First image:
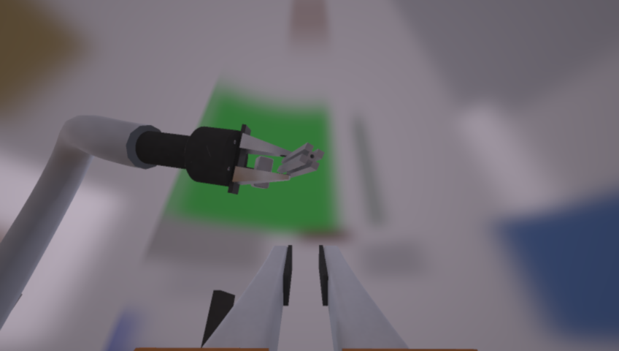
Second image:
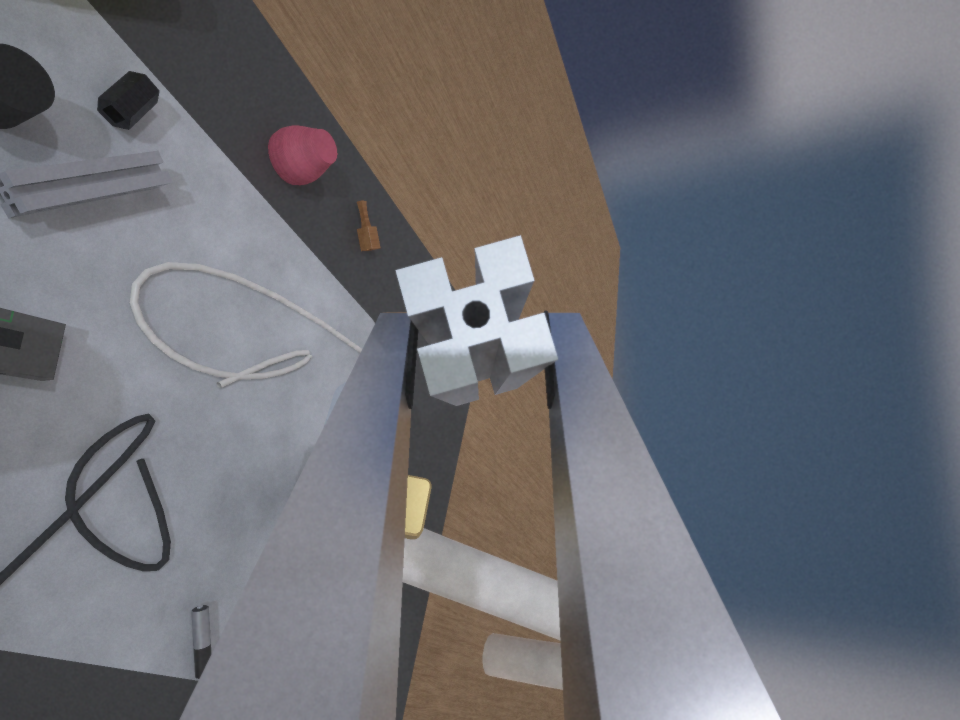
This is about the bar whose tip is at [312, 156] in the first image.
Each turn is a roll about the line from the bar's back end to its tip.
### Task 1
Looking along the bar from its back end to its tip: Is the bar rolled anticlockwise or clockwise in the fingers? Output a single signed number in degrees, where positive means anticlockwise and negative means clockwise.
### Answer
16.0
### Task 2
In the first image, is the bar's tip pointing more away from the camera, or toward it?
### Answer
Toward
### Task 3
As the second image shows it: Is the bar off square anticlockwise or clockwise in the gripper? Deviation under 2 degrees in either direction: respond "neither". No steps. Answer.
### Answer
Anticlockwise
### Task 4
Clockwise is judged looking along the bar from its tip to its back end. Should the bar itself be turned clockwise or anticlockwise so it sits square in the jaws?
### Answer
Anticlockwise
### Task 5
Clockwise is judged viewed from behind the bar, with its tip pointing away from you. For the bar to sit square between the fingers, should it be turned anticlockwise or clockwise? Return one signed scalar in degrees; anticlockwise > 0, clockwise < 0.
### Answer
-16.0
